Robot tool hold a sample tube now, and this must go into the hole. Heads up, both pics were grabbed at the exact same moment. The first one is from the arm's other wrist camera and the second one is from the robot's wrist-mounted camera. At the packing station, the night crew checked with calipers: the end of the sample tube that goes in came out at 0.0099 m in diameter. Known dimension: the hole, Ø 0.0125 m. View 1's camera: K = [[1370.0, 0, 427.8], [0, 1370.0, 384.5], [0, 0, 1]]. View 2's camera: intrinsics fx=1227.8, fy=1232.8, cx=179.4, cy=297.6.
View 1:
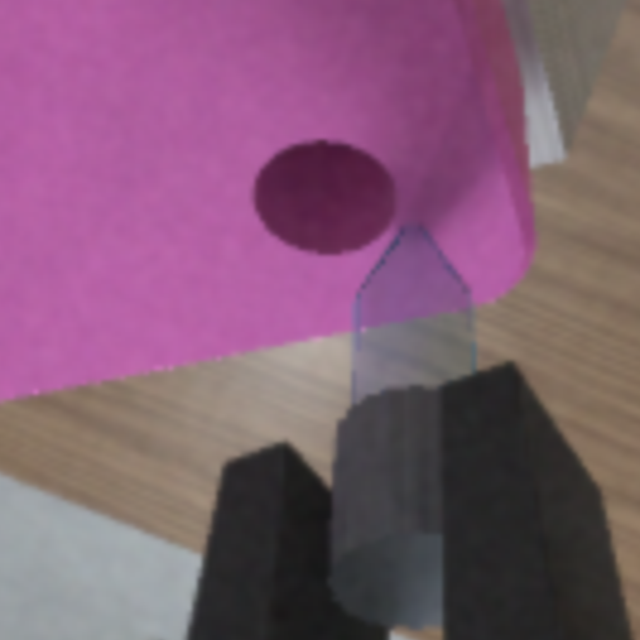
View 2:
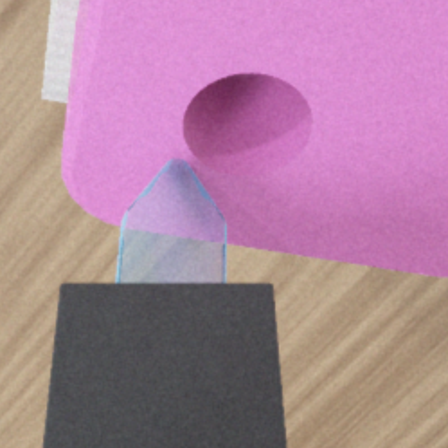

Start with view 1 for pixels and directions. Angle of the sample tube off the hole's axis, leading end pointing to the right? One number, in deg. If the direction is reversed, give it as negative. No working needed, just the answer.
-1
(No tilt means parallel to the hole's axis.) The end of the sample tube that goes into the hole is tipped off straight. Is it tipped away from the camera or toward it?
toward
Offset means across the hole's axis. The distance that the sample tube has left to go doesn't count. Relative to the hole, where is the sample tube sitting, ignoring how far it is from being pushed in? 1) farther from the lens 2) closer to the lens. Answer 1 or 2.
1
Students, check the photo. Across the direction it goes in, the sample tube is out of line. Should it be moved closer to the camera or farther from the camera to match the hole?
Closer
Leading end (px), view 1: [413, 234]
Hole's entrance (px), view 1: [325, 199]
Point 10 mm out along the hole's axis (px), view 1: [319, 277]
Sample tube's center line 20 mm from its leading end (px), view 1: [414, 405]
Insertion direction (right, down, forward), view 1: [0.00, -0.73, 0.69]
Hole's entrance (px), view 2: [247, 126]
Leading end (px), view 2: [177, 167]
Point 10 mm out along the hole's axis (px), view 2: [251, 196]
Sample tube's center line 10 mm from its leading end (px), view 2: [173, 238]
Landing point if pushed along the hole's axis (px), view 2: [177, 166]
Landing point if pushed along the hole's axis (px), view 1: [413, 232]
